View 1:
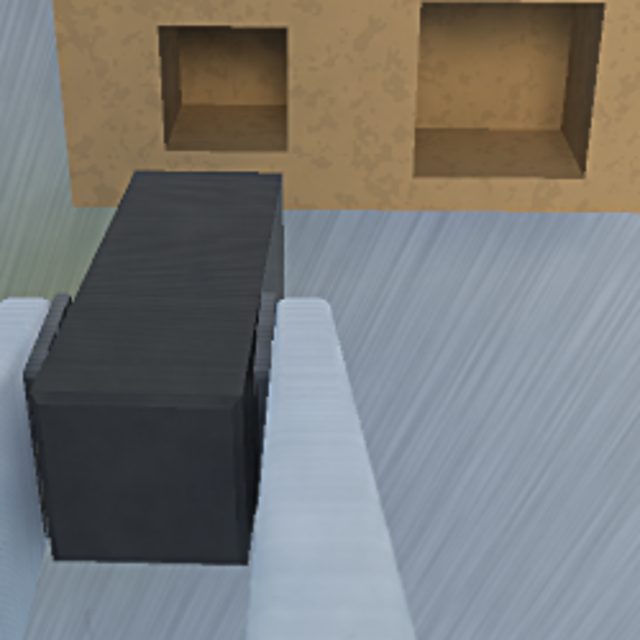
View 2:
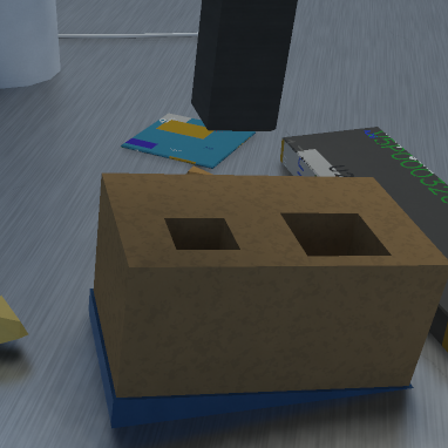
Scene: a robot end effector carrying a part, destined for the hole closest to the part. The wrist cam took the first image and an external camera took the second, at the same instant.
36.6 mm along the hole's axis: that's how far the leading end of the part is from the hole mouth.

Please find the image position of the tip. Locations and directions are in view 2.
(231, 118)

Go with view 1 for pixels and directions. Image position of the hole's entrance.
(224, 90)

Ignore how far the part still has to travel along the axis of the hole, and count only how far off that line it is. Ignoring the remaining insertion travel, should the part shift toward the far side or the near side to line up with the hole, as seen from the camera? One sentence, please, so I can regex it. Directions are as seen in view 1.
It should shift toward the near side.

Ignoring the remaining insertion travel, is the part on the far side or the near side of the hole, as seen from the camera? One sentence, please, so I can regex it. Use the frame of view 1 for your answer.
It is on the far side.

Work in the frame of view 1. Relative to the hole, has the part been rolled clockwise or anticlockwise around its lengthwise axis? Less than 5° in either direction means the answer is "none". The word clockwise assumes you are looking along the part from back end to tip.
none

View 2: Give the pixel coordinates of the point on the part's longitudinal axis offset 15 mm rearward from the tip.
(240, 58)

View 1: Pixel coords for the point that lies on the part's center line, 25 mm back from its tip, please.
(185, 332)

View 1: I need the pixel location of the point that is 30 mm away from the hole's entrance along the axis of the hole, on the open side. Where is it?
(205, 161)

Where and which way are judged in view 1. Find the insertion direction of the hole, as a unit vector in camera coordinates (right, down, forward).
[0.01, -0.51, 0.86]

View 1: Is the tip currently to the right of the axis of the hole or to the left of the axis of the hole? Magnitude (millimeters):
right, 3 mm

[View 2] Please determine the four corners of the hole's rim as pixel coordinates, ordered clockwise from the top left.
(163, 217), (224, 218), (240, 249), (176, 249)

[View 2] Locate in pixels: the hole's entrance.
(201, 233)

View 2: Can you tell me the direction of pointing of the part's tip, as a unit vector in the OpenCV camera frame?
[-0.08, 0.82, 0.57]

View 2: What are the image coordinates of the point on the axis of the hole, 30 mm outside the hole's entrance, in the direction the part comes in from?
(216, 132)

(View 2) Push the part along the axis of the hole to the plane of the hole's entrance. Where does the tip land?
(211, 246)

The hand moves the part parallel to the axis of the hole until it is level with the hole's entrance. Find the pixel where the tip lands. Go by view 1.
(234, 139)

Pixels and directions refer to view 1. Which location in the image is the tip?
(212, 237)

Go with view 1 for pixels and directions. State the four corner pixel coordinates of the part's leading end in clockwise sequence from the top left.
(143, 174), (276, 176), (278, 297), (152, 295)

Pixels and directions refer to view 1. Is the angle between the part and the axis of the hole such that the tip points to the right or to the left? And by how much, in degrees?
right, 1.4°

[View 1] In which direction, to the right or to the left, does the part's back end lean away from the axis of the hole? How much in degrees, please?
left, 1.4°

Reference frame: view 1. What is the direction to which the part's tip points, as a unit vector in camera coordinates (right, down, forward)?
[0.04, -0.51, 0.86]

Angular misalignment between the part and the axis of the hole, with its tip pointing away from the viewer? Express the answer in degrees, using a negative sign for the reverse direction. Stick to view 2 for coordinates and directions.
0.4
